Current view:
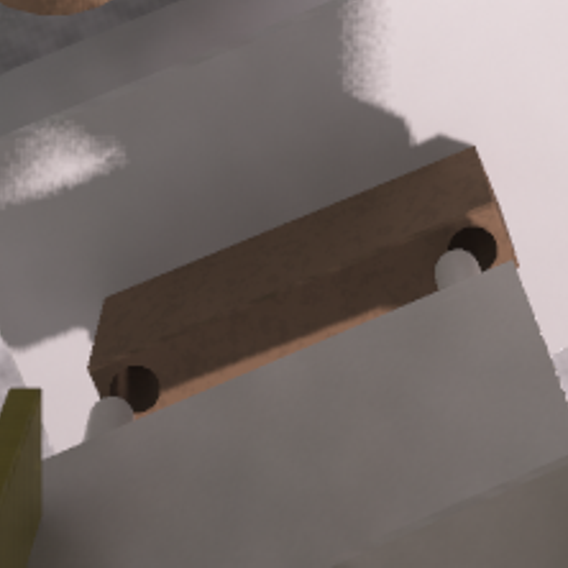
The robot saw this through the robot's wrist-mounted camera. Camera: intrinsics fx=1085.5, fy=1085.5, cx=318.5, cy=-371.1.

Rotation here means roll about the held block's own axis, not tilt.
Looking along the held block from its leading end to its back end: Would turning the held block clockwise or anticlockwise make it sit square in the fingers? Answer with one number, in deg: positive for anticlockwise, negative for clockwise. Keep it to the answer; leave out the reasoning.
22
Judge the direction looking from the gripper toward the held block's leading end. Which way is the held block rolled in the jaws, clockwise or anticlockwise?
anticlockwise
